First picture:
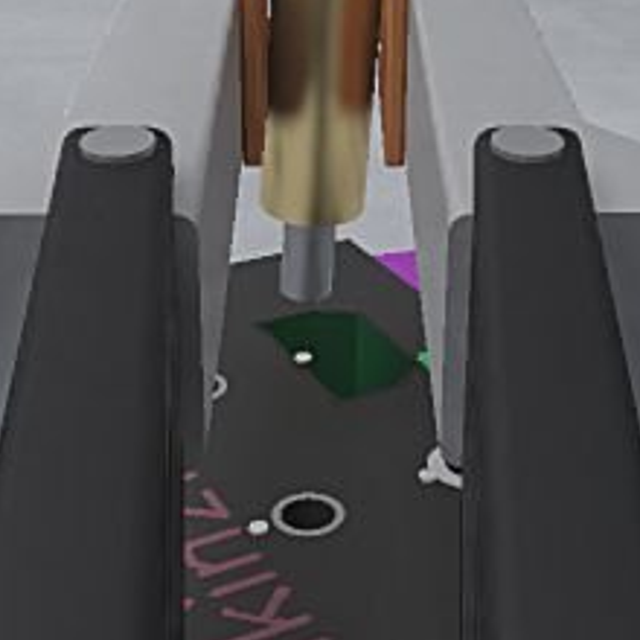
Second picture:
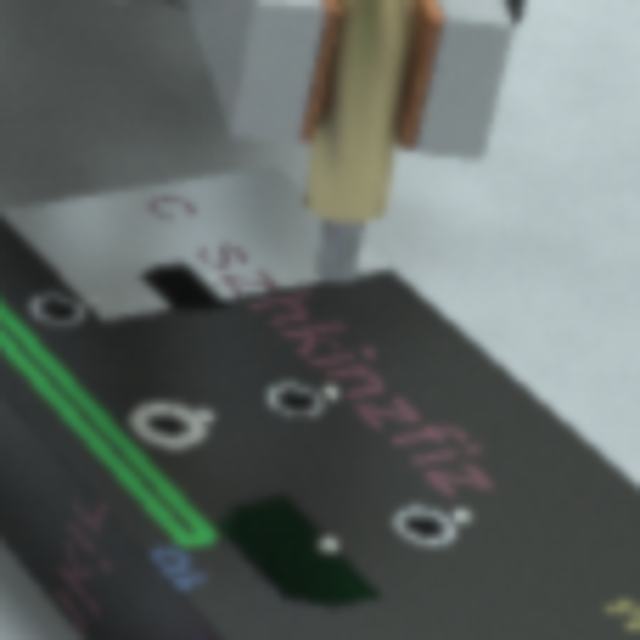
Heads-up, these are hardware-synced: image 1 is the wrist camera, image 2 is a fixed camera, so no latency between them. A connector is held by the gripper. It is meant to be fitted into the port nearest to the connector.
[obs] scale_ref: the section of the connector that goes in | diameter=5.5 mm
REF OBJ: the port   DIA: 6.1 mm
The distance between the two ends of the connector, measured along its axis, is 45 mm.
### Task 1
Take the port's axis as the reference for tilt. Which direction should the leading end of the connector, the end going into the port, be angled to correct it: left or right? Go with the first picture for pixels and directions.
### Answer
right
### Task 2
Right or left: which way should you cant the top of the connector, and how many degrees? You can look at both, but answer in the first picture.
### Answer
Left, 4 degrees
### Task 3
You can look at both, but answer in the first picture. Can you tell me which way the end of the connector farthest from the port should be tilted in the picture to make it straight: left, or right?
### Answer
Left
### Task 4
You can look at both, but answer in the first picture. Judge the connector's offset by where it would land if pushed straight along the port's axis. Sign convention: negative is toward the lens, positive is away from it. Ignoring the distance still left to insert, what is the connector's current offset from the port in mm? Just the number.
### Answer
5.1
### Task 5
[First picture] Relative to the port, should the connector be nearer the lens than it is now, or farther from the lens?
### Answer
Nearer
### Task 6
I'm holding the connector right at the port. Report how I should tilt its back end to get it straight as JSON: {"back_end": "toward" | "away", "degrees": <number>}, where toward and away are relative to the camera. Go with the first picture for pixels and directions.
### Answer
{"back_end": "away", "degrees": 4}
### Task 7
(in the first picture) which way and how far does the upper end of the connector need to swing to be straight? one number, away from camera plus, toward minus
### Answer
+4°
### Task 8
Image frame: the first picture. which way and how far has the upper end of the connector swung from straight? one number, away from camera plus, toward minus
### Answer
-4°
